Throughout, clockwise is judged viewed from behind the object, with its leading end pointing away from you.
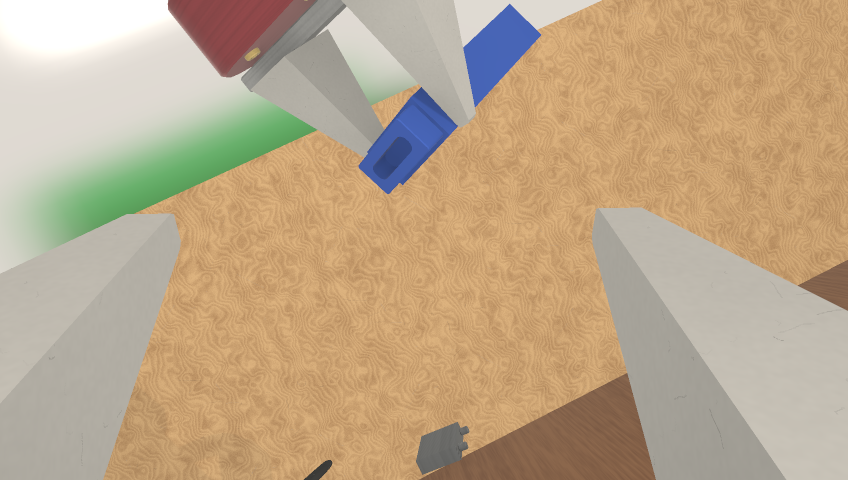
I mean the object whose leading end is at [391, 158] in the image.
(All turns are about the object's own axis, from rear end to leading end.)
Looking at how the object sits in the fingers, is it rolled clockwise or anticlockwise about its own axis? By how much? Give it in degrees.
clockwise, 12 degrees
